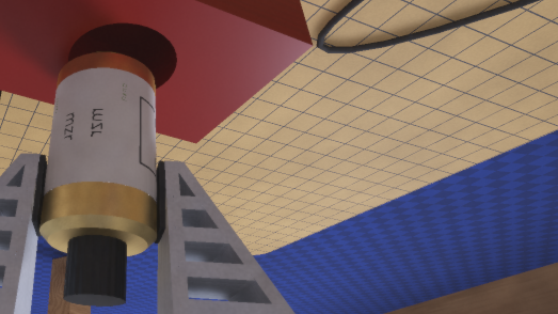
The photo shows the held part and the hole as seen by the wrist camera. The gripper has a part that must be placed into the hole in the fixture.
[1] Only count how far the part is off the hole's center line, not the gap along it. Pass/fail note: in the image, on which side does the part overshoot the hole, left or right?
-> Left
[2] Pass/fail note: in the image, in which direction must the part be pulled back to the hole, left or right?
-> Right
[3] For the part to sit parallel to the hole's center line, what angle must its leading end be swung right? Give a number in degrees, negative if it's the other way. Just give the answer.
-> -1
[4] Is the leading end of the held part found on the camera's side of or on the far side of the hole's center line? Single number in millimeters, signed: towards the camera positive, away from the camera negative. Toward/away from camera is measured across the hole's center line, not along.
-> -4
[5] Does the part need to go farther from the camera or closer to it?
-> Closer to the camera, by 4 mm.
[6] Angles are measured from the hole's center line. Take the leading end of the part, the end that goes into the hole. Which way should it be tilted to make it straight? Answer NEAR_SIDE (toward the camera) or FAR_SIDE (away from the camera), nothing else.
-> FAR_SIDE
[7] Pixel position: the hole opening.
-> (122, 63)
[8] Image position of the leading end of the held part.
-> (106, 78)
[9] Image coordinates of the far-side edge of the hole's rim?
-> (120, 97)
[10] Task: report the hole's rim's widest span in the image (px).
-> 109 px
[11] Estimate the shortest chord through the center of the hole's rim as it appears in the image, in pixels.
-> 74 px
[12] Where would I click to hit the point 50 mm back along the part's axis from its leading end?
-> (96, 262)
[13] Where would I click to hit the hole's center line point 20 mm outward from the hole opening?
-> (121, 126)
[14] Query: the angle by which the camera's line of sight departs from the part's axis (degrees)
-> 52°
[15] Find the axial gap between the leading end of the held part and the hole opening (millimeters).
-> 2 mm
